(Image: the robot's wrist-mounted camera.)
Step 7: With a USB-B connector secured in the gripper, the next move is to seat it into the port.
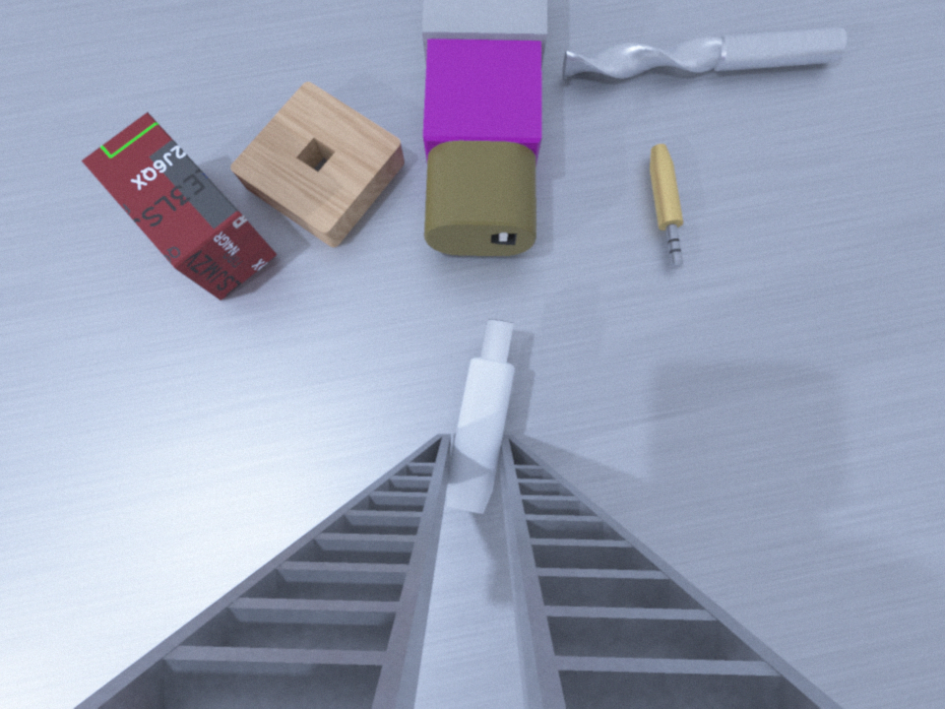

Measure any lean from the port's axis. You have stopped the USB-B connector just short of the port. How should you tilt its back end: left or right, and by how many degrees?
Right, 10°
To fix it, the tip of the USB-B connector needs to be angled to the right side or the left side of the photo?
It needs to be angled to the left side.
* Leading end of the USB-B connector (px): [500, 323]
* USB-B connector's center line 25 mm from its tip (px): [484, 409]
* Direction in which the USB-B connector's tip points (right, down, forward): [0.19, -0.96, 0.21]
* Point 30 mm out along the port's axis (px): [502, 336]
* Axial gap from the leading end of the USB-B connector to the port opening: 26.1 mm
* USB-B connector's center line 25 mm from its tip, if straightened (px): [499, 410]
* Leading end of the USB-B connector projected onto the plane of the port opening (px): [501, 239]
